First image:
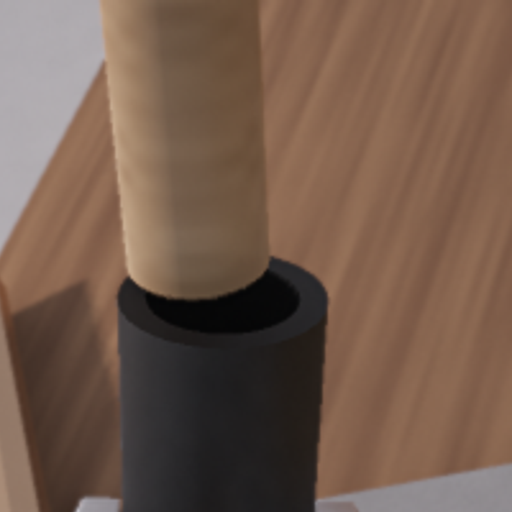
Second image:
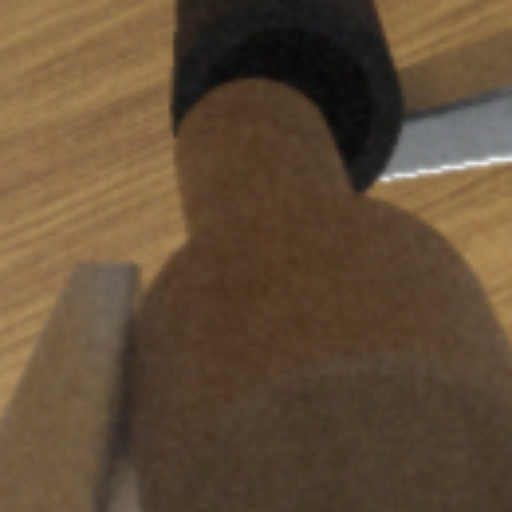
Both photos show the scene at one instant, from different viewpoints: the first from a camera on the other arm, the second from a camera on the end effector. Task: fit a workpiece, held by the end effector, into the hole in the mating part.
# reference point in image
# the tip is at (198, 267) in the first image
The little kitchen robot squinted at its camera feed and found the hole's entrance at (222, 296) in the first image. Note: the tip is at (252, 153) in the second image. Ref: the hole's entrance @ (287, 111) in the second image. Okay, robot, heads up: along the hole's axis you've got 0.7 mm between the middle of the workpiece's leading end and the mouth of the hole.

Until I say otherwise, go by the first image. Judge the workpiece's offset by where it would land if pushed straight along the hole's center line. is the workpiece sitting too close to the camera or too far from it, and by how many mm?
too far from the camera, 2.5 mm

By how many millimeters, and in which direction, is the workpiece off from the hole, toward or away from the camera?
2.5 mm away from the camera

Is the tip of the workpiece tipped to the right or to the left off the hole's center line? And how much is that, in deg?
Right, 4°

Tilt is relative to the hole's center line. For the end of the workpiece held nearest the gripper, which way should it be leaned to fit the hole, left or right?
right

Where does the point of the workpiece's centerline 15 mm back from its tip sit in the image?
(181, 23)

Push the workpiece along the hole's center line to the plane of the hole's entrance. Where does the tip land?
(198, 277)

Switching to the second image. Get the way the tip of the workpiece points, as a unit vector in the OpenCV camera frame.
[-0.13, -0.40, 0.91]

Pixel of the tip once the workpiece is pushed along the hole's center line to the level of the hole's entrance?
(252, 150)

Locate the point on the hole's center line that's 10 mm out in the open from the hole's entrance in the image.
(293, 159)

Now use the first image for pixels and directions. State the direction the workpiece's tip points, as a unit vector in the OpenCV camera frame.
[0.06, 0.75, 0.66]

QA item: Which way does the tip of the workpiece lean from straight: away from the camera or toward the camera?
The tip leans 3° away from the camera.

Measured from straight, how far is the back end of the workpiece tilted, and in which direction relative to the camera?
3°, toward the camera

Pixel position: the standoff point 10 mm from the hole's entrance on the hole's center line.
(225, 135)
